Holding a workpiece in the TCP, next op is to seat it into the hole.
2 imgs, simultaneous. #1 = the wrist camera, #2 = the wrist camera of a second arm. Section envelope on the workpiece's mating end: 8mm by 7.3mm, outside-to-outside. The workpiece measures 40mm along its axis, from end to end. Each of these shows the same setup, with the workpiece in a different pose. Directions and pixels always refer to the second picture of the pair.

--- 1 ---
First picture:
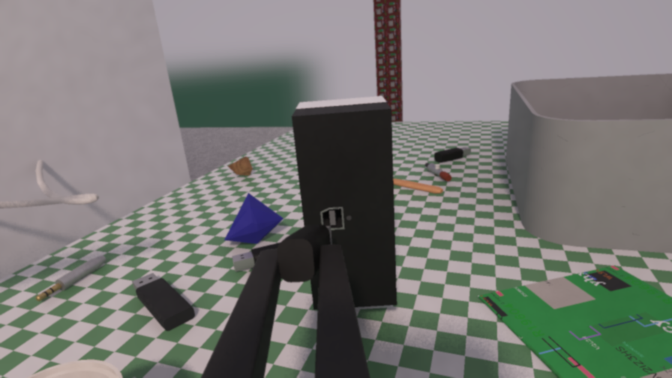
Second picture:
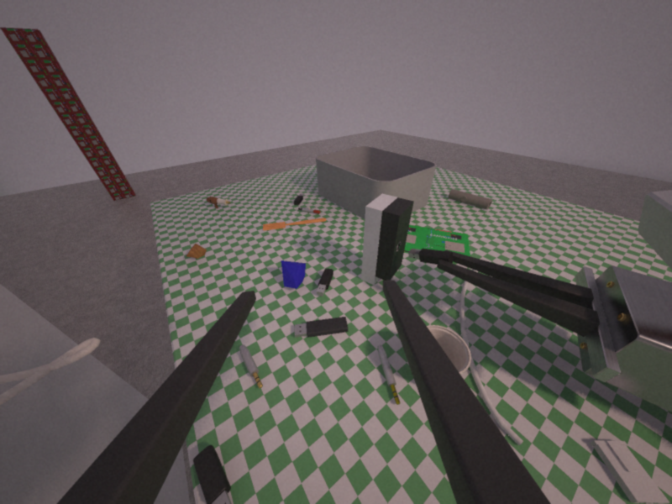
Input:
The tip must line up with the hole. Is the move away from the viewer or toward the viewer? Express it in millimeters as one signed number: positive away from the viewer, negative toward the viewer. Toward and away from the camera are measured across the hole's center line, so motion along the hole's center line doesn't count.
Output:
2.7
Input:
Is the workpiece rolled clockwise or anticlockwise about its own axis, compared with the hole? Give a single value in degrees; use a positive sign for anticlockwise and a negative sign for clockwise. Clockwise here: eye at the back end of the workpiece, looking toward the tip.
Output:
2
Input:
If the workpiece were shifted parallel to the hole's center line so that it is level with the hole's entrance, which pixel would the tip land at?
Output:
(396, 248)
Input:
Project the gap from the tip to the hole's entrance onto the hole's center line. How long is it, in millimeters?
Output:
14.7 mm

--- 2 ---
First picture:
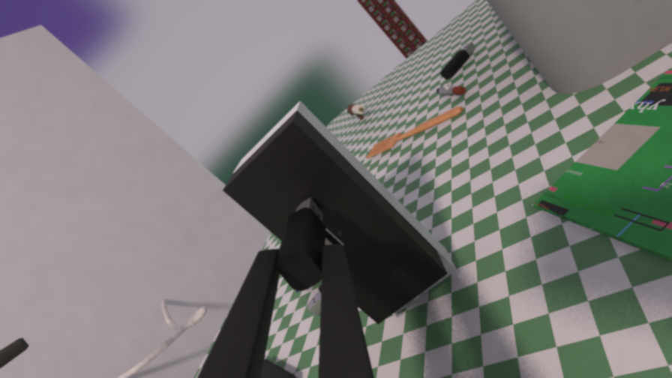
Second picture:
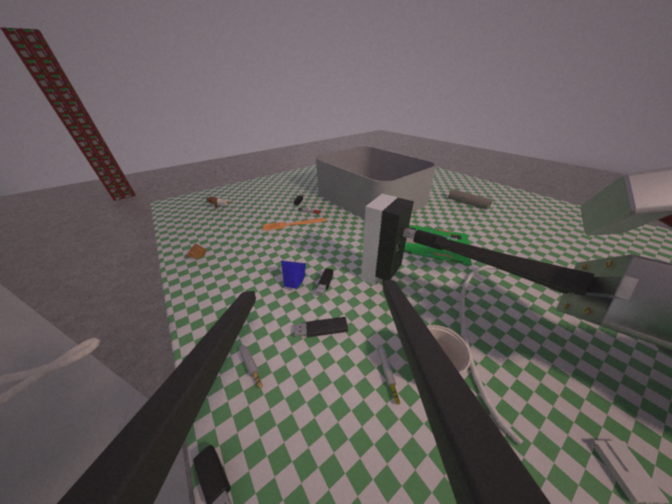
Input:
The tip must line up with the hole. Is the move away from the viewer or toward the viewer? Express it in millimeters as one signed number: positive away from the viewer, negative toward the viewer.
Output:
4.0
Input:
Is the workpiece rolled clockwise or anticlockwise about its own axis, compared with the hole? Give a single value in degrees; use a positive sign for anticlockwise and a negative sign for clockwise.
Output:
-11
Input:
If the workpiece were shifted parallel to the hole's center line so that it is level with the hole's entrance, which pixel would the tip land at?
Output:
(402, 232)
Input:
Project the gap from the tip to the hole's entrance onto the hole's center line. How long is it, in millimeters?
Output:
1.7 mm

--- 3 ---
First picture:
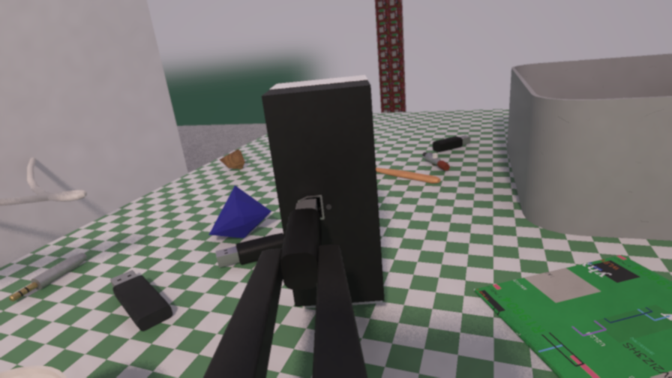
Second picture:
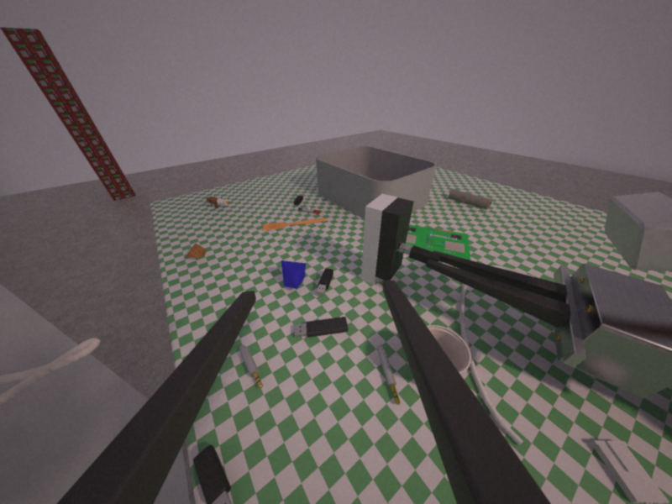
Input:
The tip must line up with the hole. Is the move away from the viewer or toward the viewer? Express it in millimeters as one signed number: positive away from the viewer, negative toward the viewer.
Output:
1.3
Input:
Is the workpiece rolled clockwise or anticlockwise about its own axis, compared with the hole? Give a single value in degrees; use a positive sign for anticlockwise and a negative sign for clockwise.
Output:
-1
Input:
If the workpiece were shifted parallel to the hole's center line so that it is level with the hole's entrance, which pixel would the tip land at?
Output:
(398, 246)
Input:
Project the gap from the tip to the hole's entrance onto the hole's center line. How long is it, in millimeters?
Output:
2.4 mm
